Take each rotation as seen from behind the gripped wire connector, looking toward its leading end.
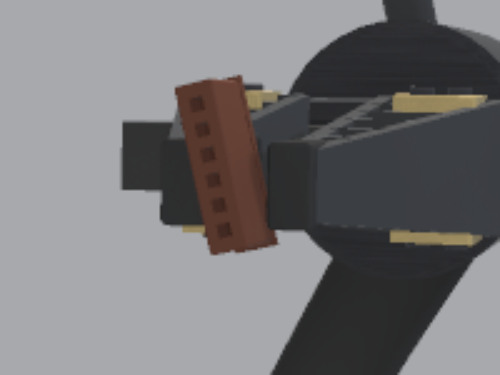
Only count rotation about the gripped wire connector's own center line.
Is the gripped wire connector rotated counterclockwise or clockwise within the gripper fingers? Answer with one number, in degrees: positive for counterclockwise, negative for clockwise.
-14
